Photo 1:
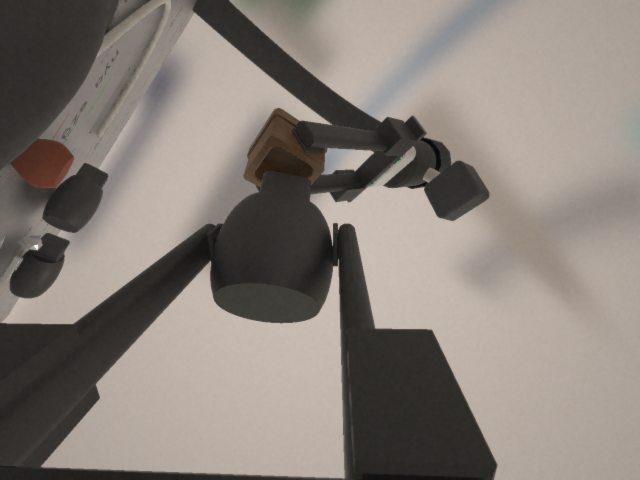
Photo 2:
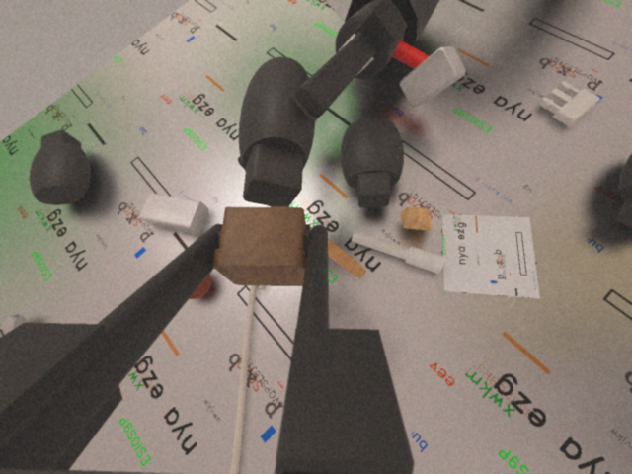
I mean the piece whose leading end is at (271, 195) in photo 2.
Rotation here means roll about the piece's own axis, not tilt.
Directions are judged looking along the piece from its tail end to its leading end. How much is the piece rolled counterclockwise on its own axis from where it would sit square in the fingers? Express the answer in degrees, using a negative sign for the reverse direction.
-14
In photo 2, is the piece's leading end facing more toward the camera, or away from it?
toward
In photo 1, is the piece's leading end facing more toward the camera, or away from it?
away
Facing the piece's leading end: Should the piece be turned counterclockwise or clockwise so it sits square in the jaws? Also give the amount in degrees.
14° clockwise
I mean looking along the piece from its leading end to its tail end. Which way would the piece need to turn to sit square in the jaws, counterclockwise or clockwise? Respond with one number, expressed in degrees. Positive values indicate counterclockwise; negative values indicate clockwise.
-14
